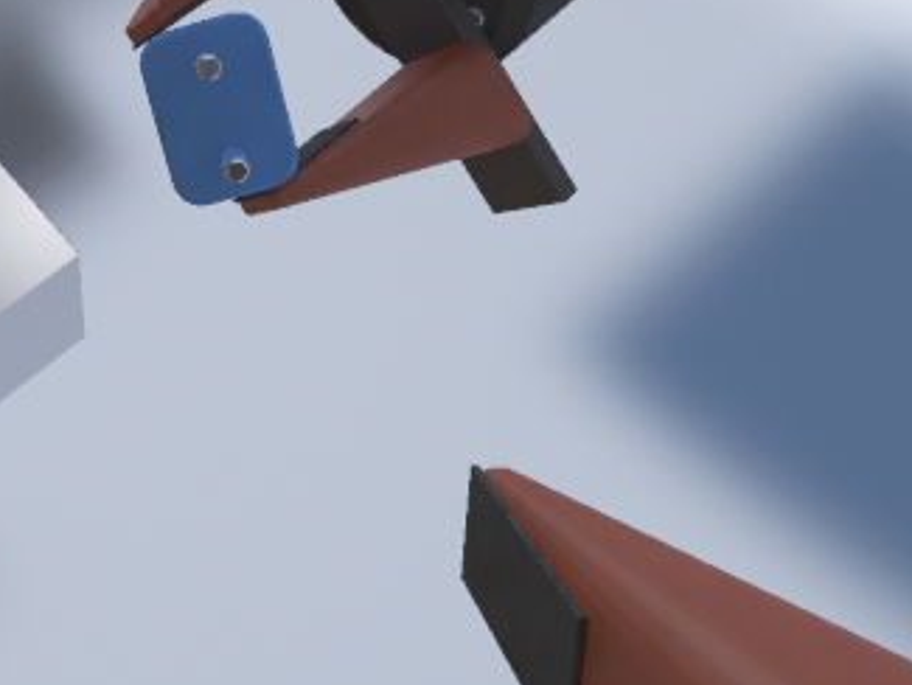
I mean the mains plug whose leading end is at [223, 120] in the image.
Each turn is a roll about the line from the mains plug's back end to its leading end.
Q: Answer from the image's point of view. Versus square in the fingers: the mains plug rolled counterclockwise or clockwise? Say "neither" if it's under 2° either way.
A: clockwise
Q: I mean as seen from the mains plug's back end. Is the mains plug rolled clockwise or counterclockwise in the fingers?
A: counterclockwise
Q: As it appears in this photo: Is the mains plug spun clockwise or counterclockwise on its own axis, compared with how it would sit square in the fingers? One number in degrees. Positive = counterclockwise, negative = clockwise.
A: -18
